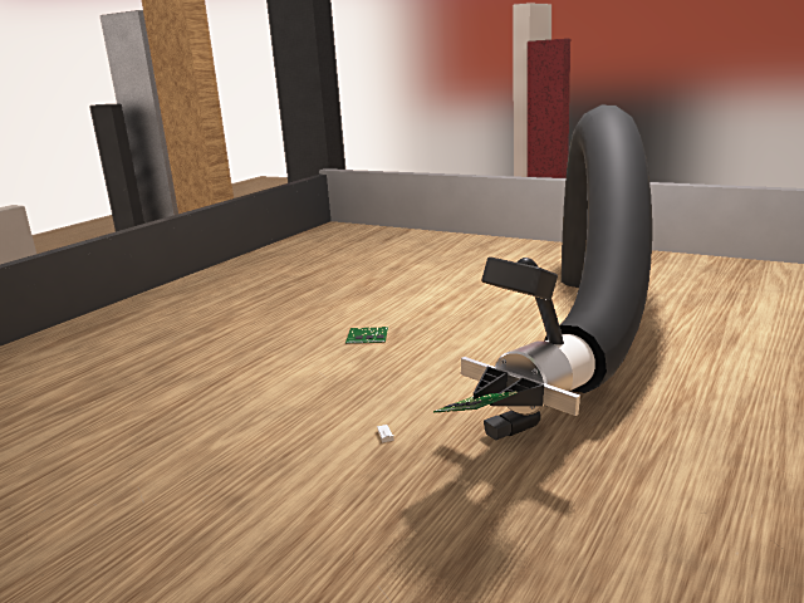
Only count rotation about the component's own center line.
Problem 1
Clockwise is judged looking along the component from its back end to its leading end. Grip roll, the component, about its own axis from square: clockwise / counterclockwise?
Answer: clockwise
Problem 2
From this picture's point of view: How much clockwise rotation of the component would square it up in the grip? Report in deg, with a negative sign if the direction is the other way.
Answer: 23.2
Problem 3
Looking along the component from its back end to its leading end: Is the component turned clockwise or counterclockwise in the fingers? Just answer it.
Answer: clockwise
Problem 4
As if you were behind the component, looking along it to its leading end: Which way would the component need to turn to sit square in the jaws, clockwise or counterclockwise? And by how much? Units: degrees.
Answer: counterclockwise, 23.2 deg
